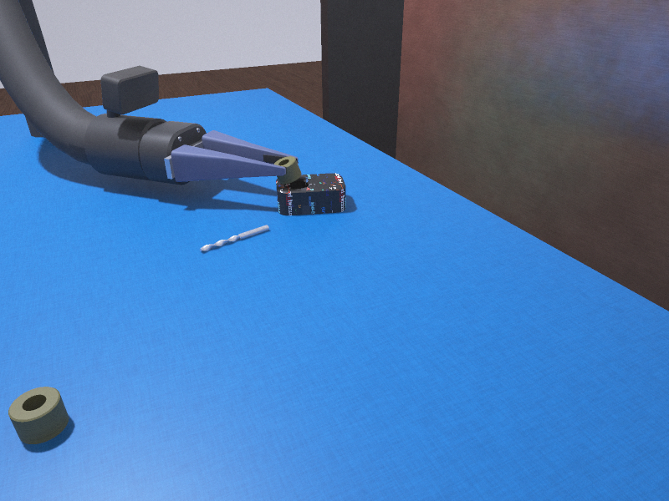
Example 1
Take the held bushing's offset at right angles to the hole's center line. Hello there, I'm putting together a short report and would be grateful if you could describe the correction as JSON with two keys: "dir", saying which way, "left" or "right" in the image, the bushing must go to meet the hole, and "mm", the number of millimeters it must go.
{"dir": "right", "mm": 5.8}
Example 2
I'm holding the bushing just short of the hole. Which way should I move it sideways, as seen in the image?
Right.
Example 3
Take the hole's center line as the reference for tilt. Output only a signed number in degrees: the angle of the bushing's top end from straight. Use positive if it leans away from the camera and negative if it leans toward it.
-6
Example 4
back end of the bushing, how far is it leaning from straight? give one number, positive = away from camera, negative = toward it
-6°
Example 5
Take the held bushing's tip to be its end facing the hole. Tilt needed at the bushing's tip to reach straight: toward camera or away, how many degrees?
Toward, 6°
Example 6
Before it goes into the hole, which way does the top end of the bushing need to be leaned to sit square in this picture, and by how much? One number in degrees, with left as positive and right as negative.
-19°
